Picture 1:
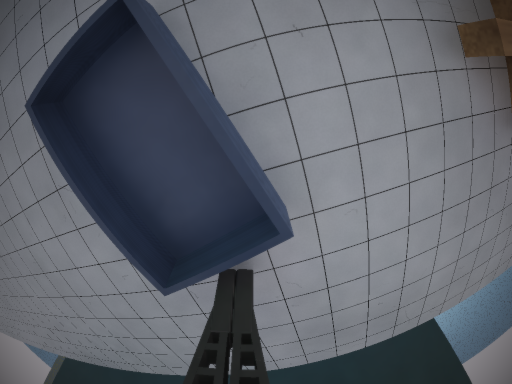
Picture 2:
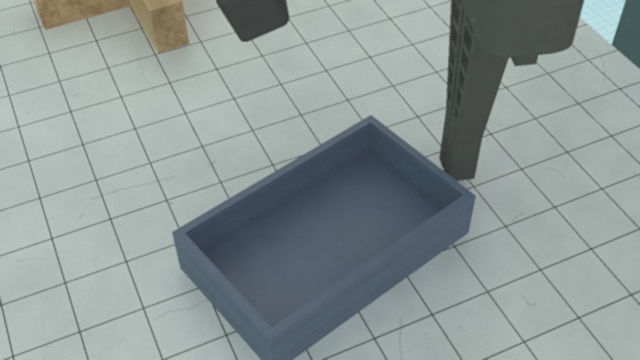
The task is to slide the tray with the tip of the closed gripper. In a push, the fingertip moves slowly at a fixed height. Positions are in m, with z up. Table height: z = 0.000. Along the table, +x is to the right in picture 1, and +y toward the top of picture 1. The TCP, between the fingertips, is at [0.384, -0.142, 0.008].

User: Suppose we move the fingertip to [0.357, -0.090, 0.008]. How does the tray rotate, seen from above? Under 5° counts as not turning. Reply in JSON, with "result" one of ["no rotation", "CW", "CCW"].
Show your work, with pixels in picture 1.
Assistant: The push goes from [237, 278] to [174, 188].
In picture 1, it goes mostly up.
The center of mass is at [148, 150].
The push's line passes through the center of mass.
Pushing up, through the center of mass, slides it with almost no turn.
Answer: {"result": "no rotation"}

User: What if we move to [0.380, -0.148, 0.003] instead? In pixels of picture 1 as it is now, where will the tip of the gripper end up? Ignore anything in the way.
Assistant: [231, 280]
